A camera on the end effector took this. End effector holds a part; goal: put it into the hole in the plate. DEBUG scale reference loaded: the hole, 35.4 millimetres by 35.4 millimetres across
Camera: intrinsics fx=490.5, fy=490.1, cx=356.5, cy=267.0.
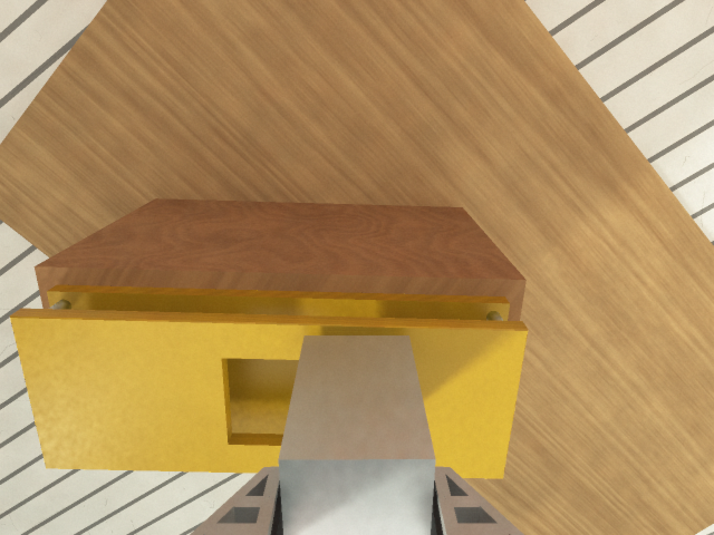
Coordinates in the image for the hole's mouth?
(276, 404)

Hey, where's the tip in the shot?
(356, 380)

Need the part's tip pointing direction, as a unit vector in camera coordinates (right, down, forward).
[0.00, -0.35, 0.94]

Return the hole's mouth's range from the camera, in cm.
17.8 cm

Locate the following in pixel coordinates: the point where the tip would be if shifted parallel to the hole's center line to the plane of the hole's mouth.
(356, 374)

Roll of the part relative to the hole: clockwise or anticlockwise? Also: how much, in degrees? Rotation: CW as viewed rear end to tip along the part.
2° anticlockwise

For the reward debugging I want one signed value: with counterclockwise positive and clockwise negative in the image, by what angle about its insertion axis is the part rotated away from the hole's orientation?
2°

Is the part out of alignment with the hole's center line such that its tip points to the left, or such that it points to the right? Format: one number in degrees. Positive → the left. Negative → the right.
0

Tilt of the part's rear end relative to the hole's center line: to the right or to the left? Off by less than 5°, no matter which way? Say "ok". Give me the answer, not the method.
ok

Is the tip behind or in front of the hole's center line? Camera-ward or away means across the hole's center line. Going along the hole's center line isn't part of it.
in front

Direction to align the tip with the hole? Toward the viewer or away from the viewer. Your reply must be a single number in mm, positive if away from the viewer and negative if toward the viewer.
15.8

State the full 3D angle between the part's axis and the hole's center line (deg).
0
